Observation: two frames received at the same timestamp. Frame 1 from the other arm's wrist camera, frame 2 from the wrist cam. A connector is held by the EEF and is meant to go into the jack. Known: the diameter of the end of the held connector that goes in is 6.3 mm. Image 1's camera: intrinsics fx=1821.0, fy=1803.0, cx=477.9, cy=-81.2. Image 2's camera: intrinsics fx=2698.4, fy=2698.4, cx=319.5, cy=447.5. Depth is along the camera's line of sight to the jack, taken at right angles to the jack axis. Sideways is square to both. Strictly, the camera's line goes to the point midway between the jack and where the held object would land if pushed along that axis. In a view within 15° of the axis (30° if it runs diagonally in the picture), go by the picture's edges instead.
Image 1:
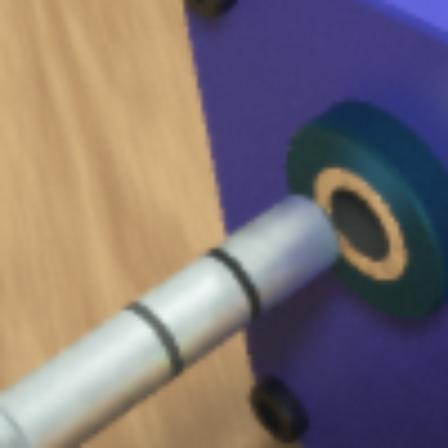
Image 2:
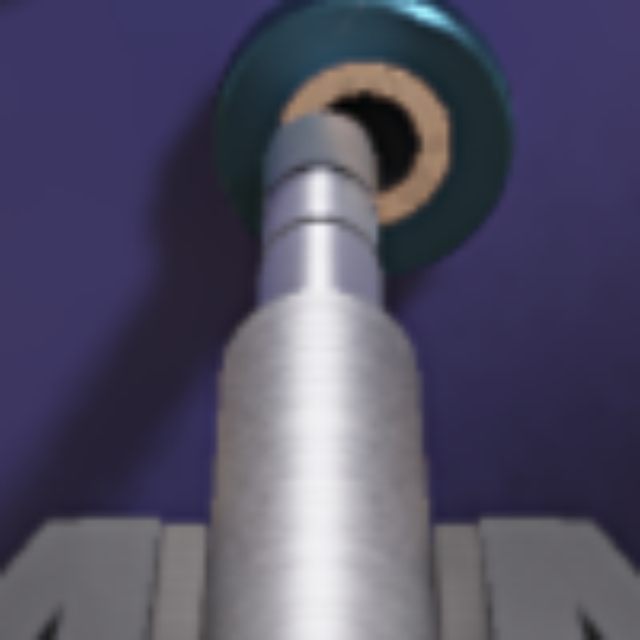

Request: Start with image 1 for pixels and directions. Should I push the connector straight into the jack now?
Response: Not yet. Shift the connector 1.9 mm down in the image and 1.9 mm towards the camera. Then slide it straight in.

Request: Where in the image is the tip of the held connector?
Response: [320, 223]

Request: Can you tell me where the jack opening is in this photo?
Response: [359, 224]

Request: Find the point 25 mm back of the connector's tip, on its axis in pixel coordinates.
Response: [59, 406]

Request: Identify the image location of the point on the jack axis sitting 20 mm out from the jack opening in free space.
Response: [158, 368]

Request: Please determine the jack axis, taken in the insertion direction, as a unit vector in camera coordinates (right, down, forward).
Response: [0.68, -0.42, 0.60]

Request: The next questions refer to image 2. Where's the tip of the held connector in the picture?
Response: [319, 157]

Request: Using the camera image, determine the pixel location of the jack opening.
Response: [364, 144]

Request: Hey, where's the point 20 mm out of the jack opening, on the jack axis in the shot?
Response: [369, 281]

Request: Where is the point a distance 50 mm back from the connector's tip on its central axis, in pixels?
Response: [319, 588]

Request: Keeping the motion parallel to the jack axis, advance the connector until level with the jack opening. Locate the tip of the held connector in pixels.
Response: [319, 146]

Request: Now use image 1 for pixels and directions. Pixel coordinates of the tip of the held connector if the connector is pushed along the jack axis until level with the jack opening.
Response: [336, 211]

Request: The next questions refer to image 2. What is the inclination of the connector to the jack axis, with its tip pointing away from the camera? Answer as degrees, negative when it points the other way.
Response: 0
